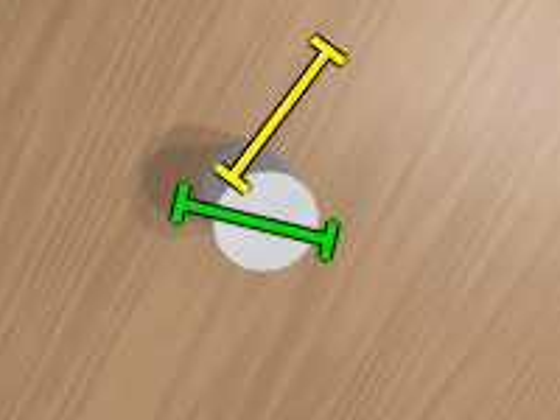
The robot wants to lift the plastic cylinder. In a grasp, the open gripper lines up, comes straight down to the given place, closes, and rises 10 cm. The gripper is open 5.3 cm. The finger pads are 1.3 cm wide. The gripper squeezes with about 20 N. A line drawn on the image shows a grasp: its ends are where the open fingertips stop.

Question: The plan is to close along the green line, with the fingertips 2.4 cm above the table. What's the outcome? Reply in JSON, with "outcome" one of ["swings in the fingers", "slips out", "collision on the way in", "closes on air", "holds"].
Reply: {"outcome": "holds"}
